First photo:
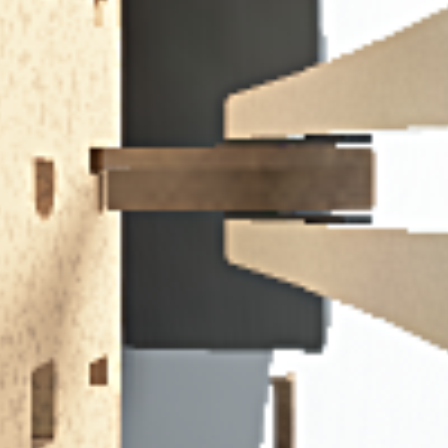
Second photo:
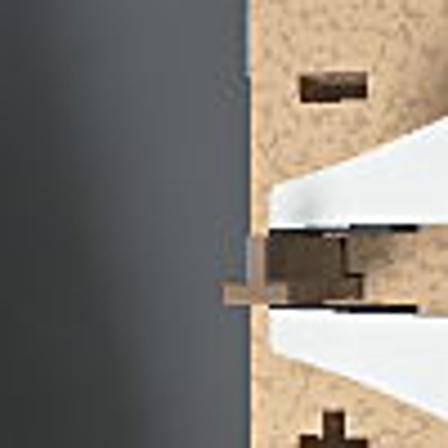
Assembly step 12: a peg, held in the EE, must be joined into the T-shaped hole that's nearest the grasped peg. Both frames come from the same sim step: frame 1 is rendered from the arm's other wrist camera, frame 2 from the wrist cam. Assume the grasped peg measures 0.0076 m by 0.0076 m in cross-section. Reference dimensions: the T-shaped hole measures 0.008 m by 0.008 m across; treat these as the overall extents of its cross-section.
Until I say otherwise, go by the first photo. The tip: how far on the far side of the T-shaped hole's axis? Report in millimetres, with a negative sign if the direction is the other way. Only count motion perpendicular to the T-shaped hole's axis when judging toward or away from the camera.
0.0

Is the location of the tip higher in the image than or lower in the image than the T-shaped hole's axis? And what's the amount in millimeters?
0.1 mm higher

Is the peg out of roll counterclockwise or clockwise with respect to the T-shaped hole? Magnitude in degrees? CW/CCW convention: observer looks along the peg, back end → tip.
0 degrees

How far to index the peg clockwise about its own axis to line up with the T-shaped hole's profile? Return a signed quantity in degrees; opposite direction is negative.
0

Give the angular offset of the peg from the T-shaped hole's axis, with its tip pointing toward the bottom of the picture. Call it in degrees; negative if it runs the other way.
0
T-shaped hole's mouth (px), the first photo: [99, 180]
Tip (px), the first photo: [107, 179]
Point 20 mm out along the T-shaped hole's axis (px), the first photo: [263, 180]
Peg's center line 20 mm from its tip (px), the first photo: [271, 179]
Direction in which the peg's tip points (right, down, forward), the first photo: [-0.94, 0.00, 0.34]
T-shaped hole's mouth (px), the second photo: [334, 267]
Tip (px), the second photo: [332, 268]
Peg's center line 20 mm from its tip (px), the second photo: [289, 268]
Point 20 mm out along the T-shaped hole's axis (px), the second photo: [291, 267]
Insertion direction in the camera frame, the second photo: [0.48, 0.00, 0.87]
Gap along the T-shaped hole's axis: 1.1 mm
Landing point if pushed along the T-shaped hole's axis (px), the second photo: [335, 268]
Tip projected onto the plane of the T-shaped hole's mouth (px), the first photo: [99, 179]

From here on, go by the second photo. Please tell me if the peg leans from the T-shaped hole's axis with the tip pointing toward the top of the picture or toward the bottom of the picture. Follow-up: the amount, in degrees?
0 degrees
